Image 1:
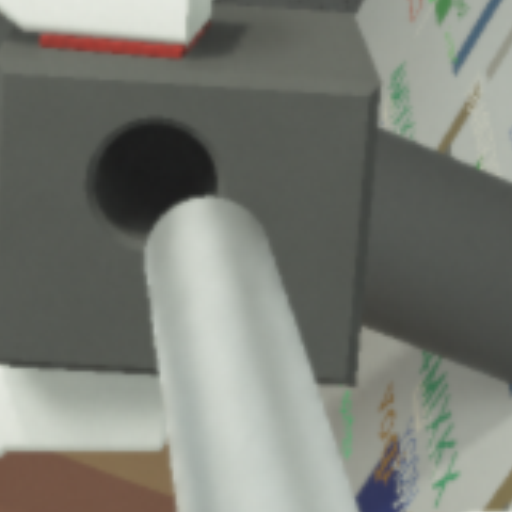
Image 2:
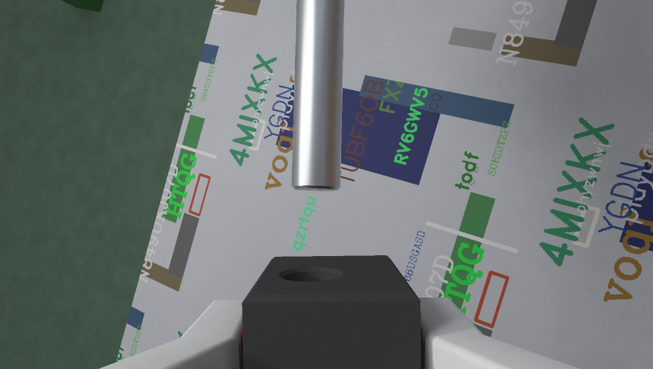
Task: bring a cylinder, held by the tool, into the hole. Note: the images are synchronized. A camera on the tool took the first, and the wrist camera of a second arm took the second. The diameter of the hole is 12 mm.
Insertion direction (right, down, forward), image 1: [-0.02, -0.21, 0.98]
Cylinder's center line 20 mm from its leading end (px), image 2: (318, 100)
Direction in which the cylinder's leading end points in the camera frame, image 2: [-0.02, 1.00, -0.05]
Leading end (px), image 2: (315, 189)
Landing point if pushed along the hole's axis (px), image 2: (316, 268)
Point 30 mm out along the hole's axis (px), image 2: (308, 131)
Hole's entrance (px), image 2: (310, 273)
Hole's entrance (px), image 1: (155, 185)
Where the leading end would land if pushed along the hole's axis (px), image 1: (209, 200)
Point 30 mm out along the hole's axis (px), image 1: (140, 282)

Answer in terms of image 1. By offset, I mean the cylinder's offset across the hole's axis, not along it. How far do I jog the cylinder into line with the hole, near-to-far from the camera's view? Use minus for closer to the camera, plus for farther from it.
-1 mm

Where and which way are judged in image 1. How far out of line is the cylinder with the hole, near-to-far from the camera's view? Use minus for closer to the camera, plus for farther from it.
+1 mm

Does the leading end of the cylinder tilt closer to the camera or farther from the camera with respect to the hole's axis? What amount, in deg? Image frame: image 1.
2.0° closer
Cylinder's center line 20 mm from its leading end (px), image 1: (227, 342)
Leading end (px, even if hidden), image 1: (206, 254)
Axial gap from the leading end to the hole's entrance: 18 mm

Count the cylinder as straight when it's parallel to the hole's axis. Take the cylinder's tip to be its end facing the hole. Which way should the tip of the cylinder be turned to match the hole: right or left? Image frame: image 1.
Right

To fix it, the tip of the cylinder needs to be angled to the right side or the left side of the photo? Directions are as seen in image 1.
It needs to be angled to the right side.
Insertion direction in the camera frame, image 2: [0.01, 1.00, 0.04]

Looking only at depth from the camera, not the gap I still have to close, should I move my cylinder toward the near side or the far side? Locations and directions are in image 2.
Toward the near side.

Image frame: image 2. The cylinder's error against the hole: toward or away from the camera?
Away

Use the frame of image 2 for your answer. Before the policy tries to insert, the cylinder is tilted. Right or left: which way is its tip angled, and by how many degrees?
Left, 2.3 degrees

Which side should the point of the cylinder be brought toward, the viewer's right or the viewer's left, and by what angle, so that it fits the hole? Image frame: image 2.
The viewer's right, 2.3°
